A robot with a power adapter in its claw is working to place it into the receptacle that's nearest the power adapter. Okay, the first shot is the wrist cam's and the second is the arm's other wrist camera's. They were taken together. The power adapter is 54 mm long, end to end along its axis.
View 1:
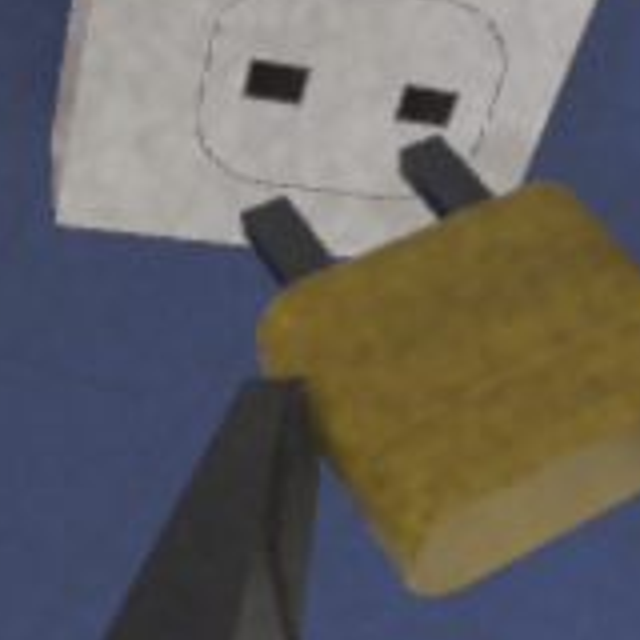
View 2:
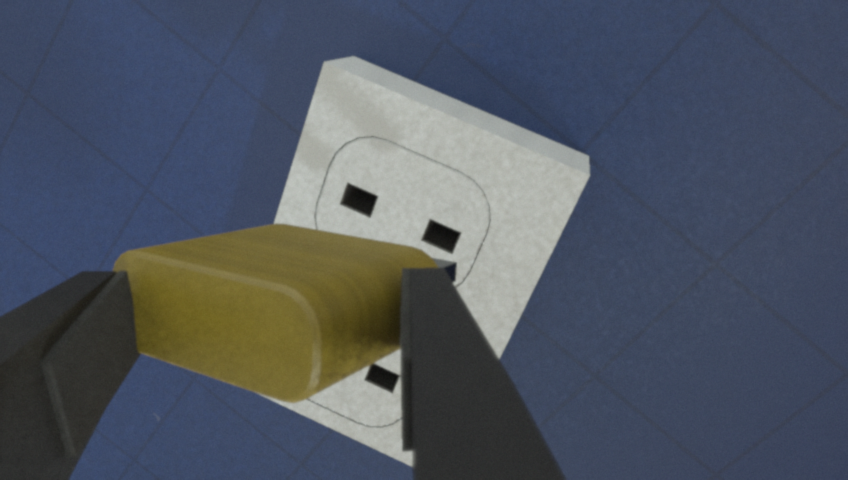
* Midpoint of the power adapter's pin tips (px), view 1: (341, 180)
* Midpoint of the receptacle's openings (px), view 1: (353, 94)
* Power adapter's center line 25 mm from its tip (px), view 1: (443, 308)
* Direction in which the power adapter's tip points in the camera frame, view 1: [-0.53, -0.67, 0.52]
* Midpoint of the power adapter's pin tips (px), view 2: (398, 260)
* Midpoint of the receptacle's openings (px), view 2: (399, 218)
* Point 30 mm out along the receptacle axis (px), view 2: (363, 259)
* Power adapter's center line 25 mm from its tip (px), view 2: (325, 283)
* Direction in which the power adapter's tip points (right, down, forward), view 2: [0.50, -0.15, 0.85]
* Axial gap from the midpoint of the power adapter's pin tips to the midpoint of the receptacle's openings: 22.5 mm
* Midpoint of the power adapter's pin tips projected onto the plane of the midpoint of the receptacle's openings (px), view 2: (421, 229)
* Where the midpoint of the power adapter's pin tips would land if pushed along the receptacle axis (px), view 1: (313, 86)

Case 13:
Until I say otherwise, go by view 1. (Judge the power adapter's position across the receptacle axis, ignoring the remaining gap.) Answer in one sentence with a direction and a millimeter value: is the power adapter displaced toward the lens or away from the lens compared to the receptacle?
It is displaced 3.2 mm toward the lens.

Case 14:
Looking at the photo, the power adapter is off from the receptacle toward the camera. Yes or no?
Yes

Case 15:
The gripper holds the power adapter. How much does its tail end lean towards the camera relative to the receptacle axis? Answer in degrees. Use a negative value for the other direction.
-10

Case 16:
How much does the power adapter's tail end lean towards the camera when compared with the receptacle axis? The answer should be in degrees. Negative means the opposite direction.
-10

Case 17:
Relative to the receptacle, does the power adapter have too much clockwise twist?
No.

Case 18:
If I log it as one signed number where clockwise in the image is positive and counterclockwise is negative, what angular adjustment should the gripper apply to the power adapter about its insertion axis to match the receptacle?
21°

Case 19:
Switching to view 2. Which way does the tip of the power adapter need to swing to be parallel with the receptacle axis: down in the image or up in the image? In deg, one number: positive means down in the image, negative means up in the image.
-7

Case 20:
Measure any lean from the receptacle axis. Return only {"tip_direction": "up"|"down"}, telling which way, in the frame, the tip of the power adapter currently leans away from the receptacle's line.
{"tip_direction": "down"}
